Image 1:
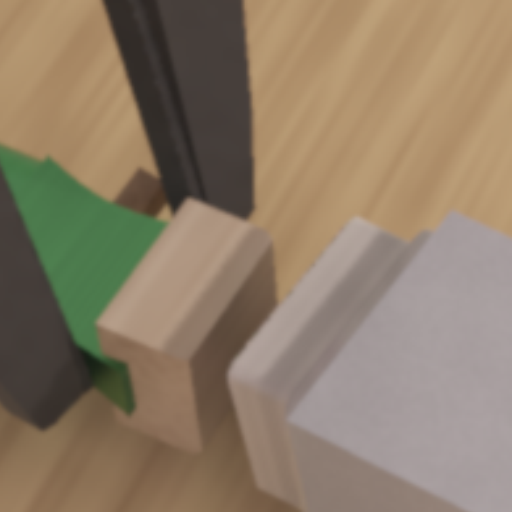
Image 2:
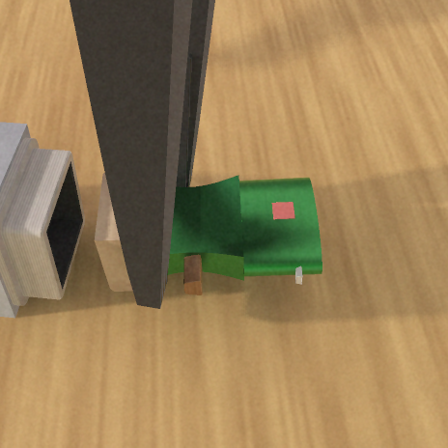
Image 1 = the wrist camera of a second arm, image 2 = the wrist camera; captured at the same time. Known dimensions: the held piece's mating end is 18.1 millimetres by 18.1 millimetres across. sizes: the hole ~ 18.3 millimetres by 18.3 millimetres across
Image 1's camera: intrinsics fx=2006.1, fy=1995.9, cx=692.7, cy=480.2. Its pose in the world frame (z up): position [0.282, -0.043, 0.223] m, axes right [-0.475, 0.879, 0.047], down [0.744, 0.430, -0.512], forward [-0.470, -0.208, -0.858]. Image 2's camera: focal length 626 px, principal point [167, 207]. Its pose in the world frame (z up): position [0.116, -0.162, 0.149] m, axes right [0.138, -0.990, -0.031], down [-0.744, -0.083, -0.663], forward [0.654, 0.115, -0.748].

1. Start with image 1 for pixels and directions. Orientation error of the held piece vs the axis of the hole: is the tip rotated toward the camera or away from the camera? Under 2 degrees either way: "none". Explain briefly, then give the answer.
Tip at [237, 347]
20 mm back along its center line: [67, 275]
If it were straight, that would be at [81, 269]
The difference has a component of 11.1 px toward the camera
At about 4.93 px/mm, that's 11.1 / 4.93 = 2.3 mm
Its rear end leans asin(2.3 / 20) = 7° that way, so its tip points away from the camera
=> away
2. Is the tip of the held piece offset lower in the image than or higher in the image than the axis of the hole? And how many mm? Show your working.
Tip at [237, 347], hole at [304, 353]
Gap along the axis ≈ 7.8 mm
Pushed straight in, it lands at [299, 378]
Its miss has a component of 24.4 px down in the image
Scale that way ≈ 9.64 px/mm
Offset = 24.4 / 9.64 = 2.5 mm
=> 2.5 mm lower
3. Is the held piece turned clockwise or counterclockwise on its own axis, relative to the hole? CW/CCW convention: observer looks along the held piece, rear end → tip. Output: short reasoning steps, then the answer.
Across its tip, its midline runs from [195, 408] to [276, 288]
Matched to the hole, that would run from [195, 409] to [276, 286]
So it's rolled about 2° counterclockwise
=> counterclockwise
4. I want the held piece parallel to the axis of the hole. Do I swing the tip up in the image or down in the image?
down
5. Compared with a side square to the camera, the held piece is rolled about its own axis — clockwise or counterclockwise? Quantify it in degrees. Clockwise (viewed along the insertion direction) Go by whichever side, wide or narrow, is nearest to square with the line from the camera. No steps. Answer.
30 degrees counterclockwise
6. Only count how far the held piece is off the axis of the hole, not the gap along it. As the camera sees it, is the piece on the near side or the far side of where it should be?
the far side
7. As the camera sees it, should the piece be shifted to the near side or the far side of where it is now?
the near side
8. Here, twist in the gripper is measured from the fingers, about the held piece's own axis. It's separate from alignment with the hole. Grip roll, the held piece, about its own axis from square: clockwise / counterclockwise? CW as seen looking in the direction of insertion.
counterclockwise
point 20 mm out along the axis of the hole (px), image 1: [145, 274]
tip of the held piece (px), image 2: [106, 231]
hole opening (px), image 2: [66, 225]
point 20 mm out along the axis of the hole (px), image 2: [162, 234]
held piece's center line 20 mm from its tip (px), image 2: [202, 227]
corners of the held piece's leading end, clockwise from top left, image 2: [102, 173], [116, 224], [110, 288], [94, 240]
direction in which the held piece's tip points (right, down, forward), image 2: [-0.99, 0.04, 0.10]
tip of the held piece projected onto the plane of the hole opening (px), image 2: [70, 228]
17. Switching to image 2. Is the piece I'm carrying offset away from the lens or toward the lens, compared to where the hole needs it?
It's offset away from the lens.
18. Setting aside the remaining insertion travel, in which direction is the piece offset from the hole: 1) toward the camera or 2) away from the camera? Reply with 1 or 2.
2
